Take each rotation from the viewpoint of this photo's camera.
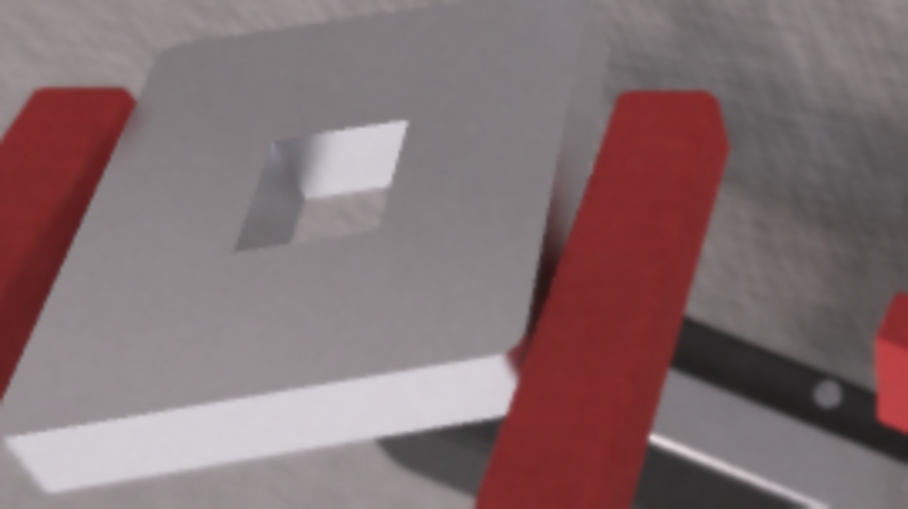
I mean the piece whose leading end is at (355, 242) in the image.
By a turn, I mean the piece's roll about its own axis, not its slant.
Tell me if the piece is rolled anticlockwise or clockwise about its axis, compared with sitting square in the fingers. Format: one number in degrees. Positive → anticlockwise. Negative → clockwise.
9
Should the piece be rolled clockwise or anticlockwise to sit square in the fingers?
Clockwise
